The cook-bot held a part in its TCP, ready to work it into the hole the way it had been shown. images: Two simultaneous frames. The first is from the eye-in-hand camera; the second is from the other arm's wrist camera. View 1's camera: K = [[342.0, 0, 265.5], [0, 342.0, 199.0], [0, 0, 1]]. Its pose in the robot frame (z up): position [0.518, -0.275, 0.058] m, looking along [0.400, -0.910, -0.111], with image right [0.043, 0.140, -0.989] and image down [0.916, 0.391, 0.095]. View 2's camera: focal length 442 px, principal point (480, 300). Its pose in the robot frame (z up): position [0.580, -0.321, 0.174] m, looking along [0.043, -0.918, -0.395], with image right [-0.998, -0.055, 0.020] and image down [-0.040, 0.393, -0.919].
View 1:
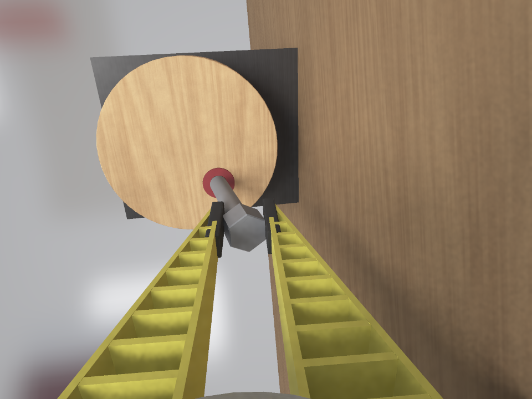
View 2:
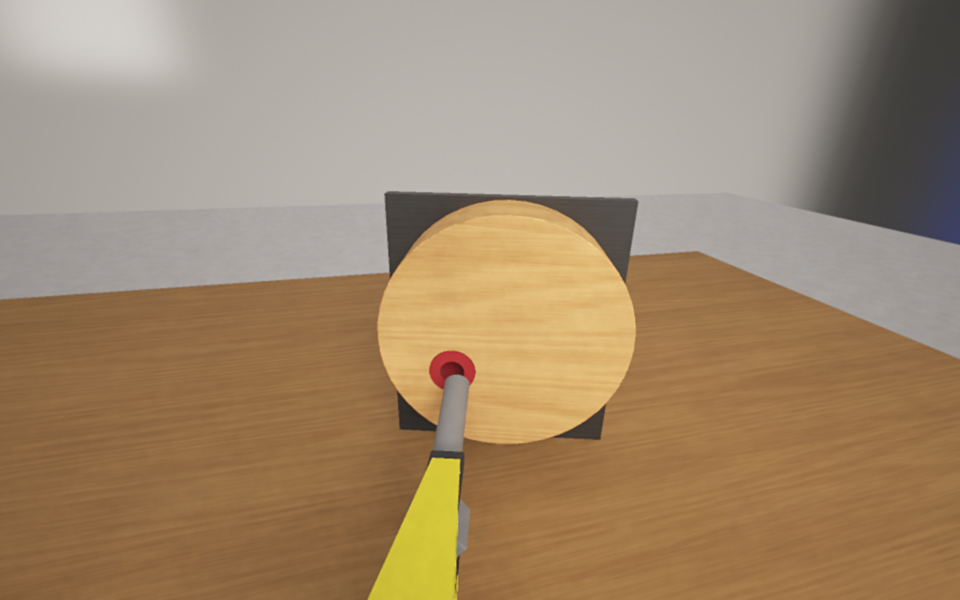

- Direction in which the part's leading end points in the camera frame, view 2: [0.06, -0.55, 0.83]
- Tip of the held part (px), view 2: (457, 384)
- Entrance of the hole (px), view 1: (218, 183)
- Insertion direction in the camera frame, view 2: [0.05, -0.39, 0.92]
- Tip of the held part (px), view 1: (218, 183)
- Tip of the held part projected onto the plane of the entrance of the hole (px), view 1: (218, 178)

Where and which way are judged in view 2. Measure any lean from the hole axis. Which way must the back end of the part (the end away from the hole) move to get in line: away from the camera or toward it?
Toward it
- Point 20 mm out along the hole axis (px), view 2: (446, 398)
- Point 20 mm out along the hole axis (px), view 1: (219, 194)
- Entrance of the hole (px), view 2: (452, 372)
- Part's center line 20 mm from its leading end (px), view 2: (452, 419)
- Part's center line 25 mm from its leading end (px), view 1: (226, 197)
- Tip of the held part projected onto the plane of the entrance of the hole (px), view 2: (459, 372)

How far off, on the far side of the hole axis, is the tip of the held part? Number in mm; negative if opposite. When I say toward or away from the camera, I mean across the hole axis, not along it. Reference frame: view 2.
-0.6
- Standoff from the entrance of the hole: 9.6 mm

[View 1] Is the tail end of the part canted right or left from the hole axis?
Right

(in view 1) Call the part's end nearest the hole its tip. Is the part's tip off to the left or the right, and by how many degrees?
The left, 10.5°
